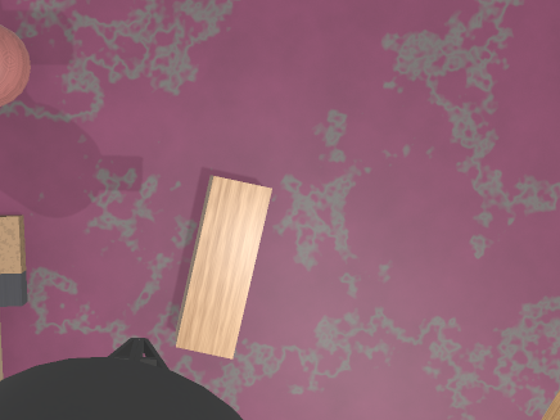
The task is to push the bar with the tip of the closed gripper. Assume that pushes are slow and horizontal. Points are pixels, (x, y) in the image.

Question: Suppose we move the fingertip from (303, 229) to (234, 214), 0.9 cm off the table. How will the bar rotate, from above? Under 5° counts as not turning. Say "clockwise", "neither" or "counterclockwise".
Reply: counterclockwise
